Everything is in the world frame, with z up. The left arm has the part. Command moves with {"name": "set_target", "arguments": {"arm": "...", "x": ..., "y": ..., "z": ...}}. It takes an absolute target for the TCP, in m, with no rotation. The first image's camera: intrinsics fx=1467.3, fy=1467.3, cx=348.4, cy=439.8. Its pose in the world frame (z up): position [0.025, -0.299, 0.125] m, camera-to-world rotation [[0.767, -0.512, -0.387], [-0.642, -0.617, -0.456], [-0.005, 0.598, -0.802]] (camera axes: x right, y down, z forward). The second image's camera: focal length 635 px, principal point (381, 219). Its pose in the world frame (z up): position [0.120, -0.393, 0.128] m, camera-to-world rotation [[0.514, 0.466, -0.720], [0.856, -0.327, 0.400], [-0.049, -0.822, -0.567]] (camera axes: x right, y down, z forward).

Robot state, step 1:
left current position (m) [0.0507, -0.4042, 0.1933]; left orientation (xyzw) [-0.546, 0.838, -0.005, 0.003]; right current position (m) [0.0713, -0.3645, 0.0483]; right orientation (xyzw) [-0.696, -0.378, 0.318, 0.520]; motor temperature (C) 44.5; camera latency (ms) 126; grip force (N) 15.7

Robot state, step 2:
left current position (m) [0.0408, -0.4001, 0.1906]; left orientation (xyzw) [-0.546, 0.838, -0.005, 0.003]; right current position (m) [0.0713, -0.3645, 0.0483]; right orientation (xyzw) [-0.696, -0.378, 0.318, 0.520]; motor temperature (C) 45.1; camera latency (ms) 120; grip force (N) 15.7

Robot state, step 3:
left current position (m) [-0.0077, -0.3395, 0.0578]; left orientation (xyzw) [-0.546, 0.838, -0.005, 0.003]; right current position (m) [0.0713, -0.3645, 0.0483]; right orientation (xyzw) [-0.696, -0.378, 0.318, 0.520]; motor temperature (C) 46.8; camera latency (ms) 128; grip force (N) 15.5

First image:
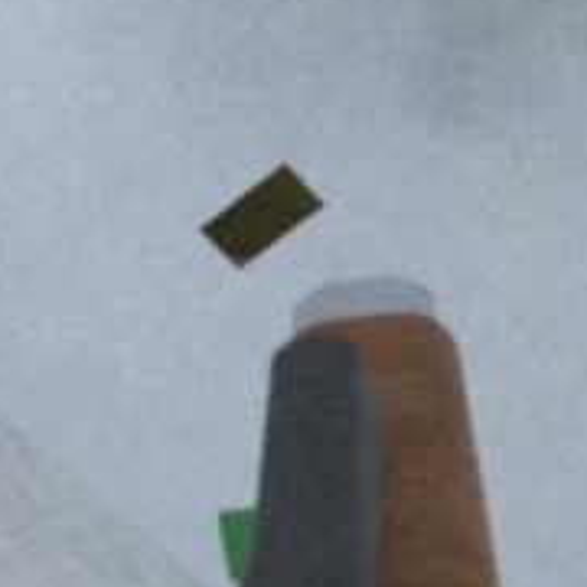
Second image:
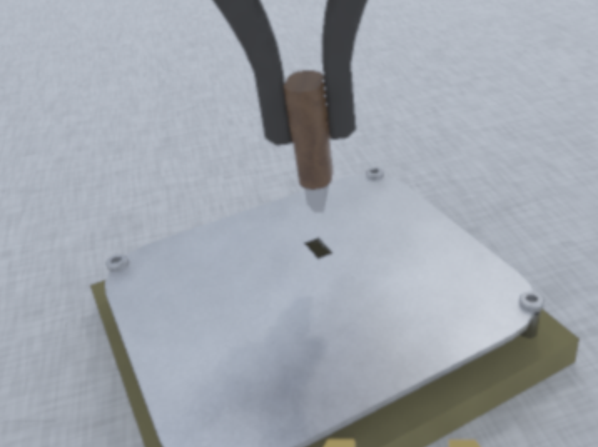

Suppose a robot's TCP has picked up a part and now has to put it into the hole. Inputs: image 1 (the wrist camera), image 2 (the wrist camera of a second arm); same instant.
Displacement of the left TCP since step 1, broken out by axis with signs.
[-0.0584, 0.0647, -0.1355]

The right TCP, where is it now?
[0.0713, -0.3645, 0.0483]

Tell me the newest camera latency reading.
128 ms
